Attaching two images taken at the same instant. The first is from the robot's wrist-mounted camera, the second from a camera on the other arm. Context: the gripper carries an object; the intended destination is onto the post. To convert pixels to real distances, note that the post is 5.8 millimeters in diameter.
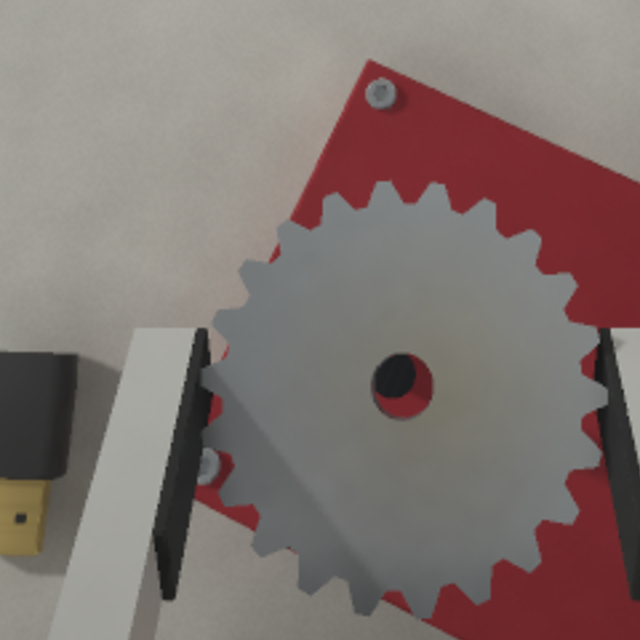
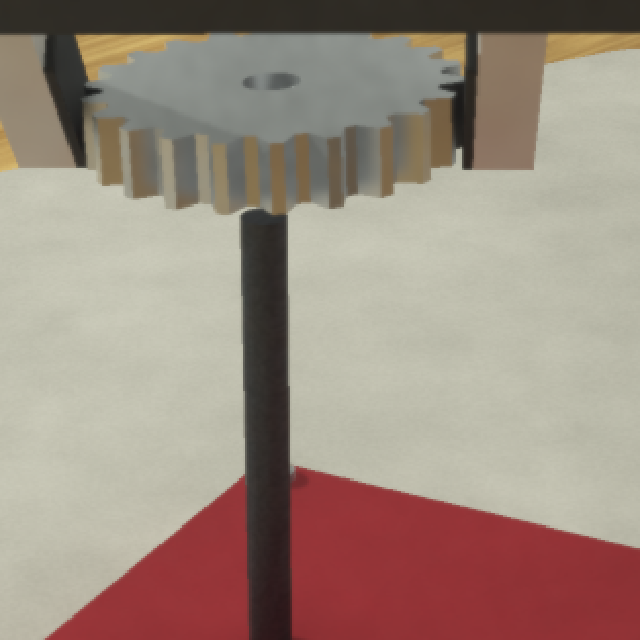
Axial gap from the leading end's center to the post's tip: 9.0 mm
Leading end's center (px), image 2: (274, 147)
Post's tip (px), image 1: (392, 373)
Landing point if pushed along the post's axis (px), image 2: (275, 219)
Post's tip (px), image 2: (263, 215)
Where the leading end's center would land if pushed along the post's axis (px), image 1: (404, 383)
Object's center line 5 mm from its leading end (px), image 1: (403, 385)
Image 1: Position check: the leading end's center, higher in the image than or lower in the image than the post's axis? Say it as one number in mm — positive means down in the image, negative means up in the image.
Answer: 1.1
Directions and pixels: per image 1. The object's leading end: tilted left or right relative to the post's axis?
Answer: Right
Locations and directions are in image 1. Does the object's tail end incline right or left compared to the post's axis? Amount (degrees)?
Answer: Left, 1.6°
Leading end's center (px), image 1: (404, 385)
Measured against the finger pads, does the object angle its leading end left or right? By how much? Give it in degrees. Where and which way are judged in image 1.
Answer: Right, 1.6°
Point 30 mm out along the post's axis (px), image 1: (389, 379)
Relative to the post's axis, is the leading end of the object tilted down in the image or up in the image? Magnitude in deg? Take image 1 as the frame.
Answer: Down, 0.5°
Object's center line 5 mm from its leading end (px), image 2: (272, 106)
